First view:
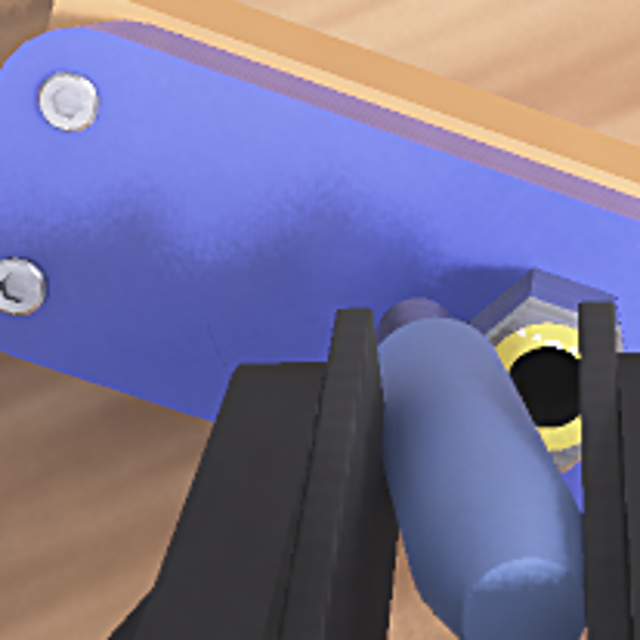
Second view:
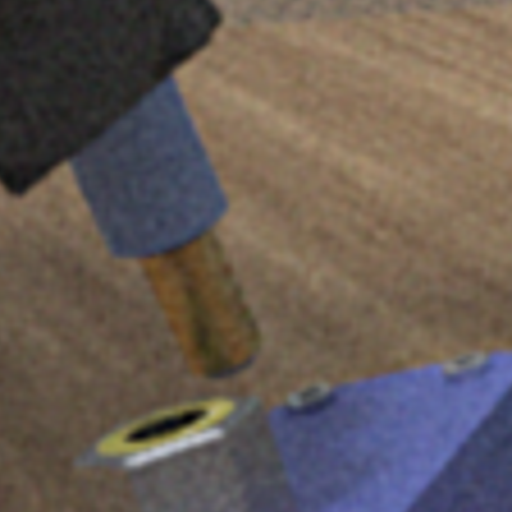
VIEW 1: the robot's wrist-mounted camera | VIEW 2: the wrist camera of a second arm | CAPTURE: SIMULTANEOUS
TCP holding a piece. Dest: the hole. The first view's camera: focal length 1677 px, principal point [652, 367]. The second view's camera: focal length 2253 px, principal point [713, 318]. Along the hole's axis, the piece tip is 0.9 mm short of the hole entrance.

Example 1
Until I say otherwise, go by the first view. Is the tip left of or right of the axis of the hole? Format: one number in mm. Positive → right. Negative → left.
-9
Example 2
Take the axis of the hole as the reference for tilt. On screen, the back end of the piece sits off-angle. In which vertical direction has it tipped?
Down
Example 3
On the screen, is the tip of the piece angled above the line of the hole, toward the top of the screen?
Yes
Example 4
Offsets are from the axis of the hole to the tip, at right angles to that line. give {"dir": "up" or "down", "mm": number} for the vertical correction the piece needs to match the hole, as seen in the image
{"dir": "down", "mm": 4}
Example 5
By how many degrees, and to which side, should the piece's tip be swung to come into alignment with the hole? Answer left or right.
11 degrees, right
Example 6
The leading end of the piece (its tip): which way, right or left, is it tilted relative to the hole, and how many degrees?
Left, 11°
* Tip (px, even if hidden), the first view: [415, 334]
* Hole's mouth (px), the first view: [547, 387]
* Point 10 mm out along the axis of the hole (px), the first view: [545, 427]
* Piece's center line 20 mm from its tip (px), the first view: [454, 433]
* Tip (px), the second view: [230, 364]
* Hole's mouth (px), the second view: [166, 426]
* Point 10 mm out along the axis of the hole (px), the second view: [117, 283]
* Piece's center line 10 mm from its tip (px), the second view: [174, 239]
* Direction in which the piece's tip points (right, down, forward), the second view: [0.29, 0.85, 0.44]
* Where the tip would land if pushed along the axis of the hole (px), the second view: [234, 376]
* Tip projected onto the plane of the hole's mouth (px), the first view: [416, 331]
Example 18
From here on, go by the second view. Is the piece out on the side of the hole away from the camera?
Yes
